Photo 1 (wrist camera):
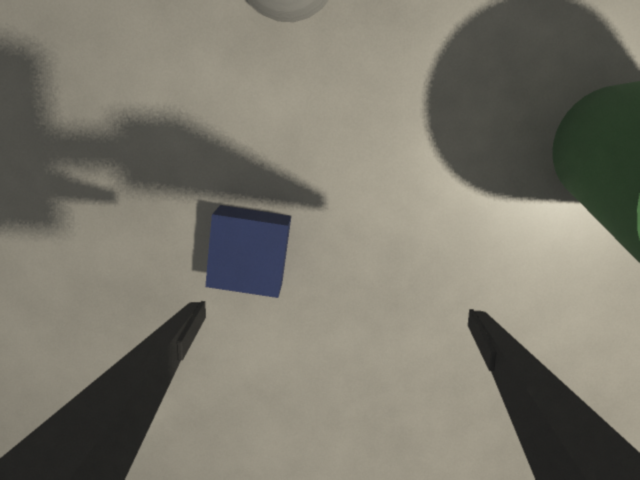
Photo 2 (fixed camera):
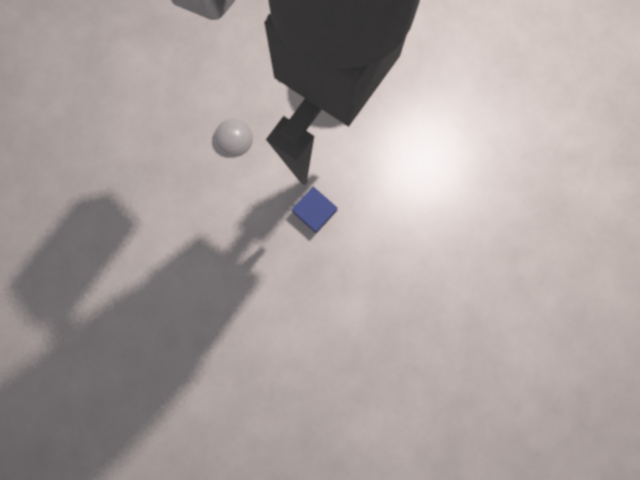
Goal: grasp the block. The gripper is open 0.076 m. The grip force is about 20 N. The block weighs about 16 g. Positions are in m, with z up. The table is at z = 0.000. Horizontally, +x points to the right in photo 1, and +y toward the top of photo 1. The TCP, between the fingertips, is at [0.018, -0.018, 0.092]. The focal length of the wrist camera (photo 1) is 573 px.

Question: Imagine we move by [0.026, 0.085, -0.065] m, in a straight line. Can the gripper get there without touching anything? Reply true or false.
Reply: true
